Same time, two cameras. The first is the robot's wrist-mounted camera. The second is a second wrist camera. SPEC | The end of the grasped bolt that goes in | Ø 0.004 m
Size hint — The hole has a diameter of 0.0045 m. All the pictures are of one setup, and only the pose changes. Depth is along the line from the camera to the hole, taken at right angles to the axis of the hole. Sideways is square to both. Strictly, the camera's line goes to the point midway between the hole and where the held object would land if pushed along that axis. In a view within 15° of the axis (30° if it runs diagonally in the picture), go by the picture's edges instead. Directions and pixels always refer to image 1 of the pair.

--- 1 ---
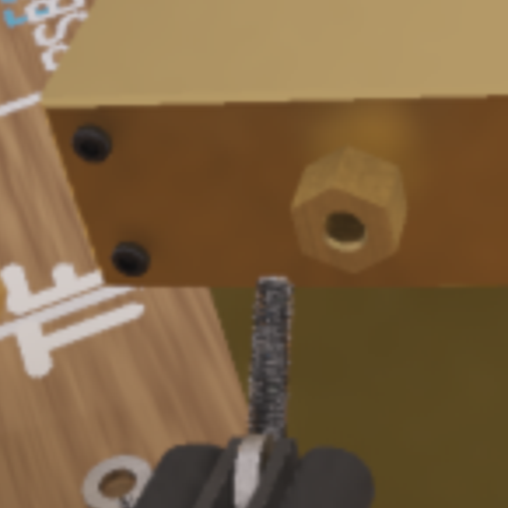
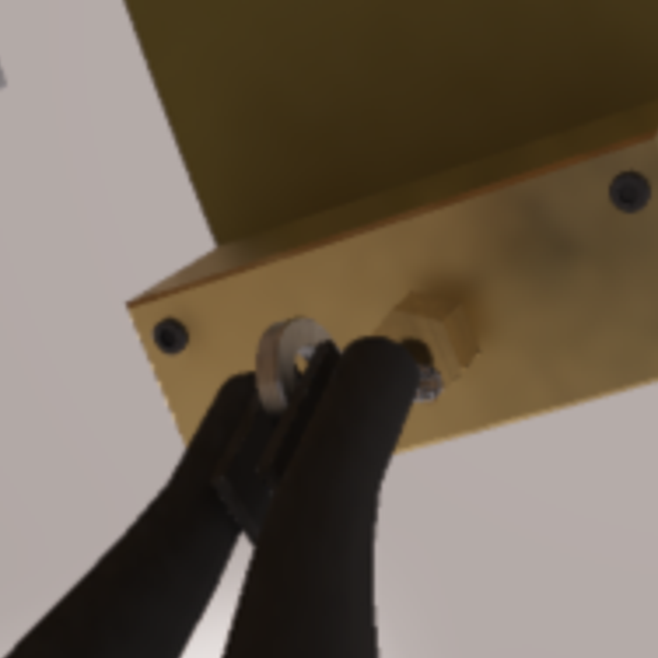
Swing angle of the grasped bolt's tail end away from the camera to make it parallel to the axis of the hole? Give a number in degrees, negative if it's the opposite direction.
-18

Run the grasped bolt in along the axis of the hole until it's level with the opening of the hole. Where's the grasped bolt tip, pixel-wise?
(295, 224)

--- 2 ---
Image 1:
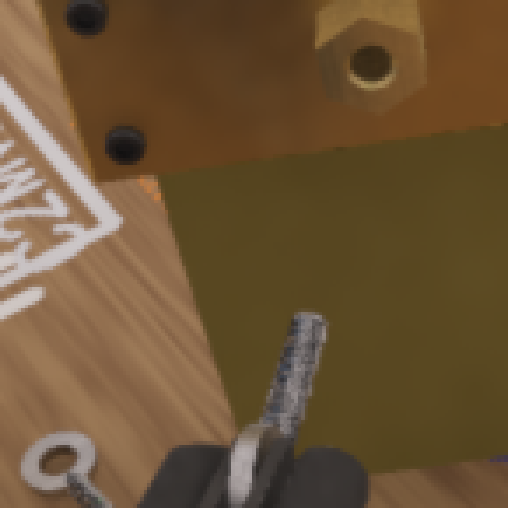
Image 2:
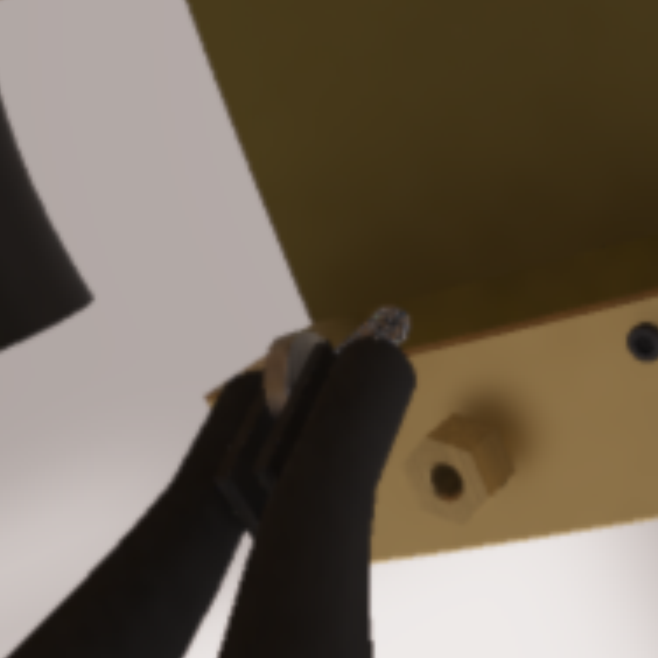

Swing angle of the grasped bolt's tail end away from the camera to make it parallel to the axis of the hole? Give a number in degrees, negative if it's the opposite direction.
-3

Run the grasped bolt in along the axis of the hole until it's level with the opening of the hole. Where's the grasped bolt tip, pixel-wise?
(311, 255)

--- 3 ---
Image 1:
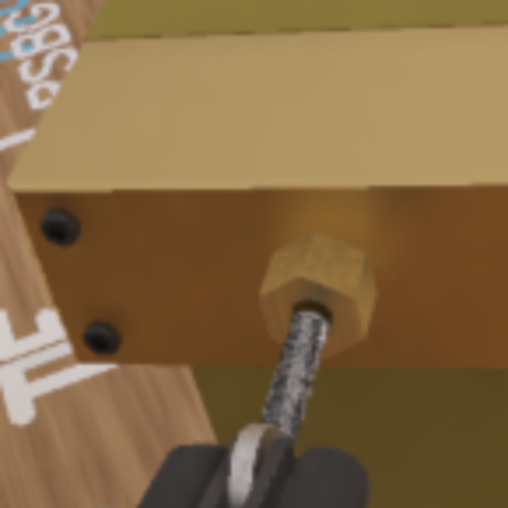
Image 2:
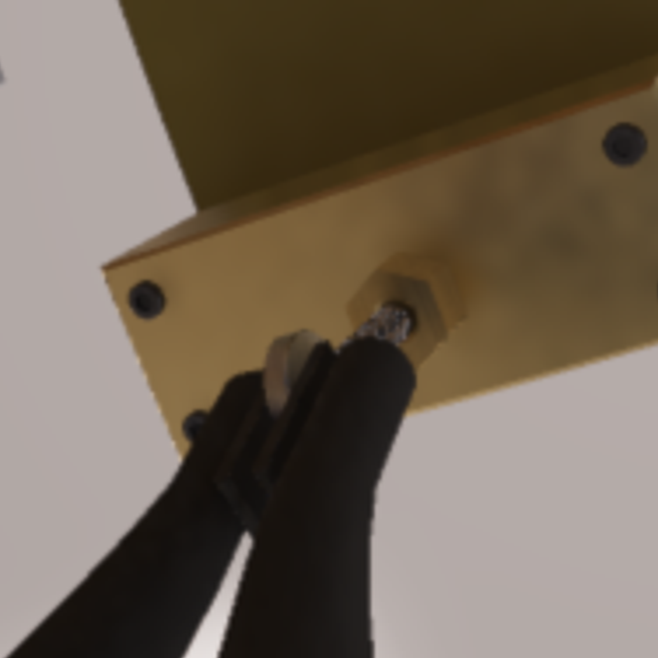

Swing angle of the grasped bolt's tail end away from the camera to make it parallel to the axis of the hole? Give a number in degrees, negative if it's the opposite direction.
0

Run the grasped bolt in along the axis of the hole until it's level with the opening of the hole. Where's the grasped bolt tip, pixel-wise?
(311, 318)
